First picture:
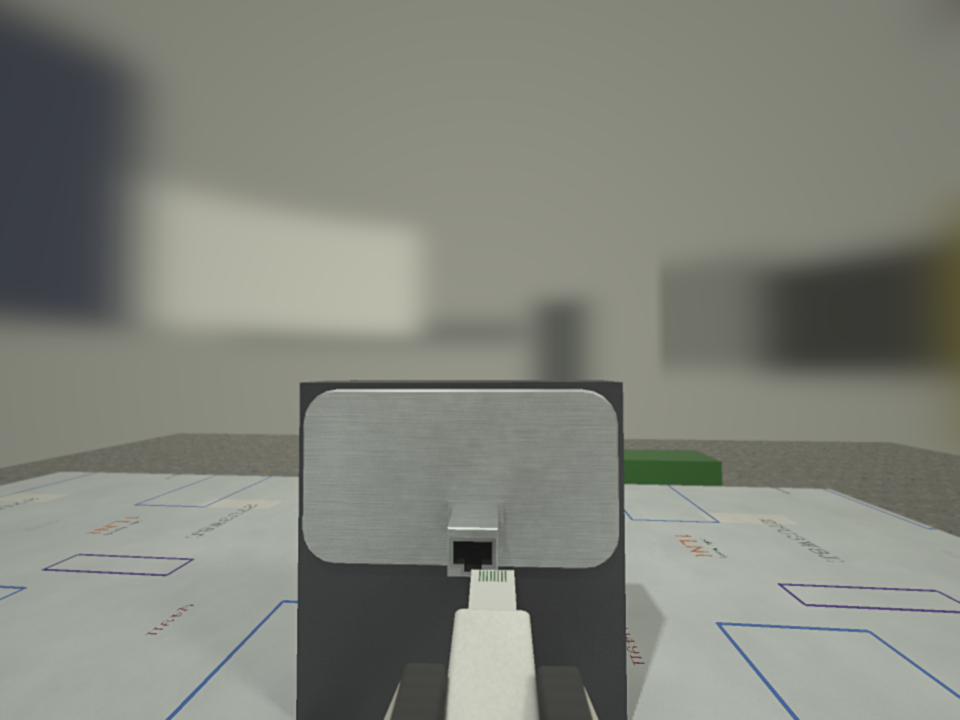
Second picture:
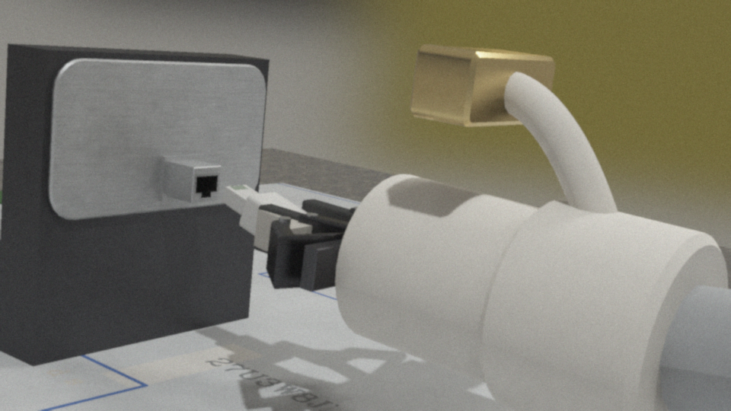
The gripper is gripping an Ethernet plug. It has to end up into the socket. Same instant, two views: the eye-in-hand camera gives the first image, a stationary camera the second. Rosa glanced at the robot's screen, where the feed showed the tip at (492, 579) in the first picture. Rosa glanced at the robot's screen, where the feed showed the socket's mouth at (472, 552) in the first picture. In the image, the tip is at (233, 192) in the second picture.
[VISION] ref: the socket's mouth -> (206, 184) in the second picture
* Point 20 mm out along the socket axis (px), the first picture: (467, 593)
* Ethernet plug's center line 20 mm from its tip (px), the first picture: (492, 653)
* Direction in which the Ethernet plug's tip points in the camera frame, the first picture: [0.04, -0.24, 0.97]
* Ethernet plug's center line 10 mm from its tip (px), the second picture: (249, 203)
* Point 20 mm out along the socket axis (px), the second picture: (240, 192)
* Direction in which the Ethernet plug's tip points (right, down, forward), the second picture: [-0.72, -0.44, 0.54]
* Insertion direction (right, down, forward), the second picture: [-0.78, -0.18, 0.60]
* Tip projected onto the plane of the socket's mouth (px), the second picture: (217, 188)
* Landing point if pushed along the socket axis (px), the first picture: (493, 560)

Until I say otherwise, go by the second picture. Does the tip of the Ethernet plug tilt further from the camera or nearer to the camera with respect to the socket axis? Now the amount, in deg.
4° nearer

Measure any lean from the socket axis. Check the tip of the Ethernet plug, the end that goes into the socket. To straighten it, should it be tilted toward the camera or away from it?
Away from it

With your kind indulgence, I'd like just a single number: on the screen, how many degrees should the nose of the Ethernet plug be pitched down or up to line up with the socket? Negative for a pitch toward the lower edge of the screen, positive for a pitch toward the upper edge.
-15°

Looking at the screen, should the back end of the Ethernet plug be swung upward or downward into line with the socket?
upward

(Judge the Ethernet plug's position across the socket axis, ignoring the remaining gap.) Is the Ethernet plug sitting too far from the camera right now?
Yes

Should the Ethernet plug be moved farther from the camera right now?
No
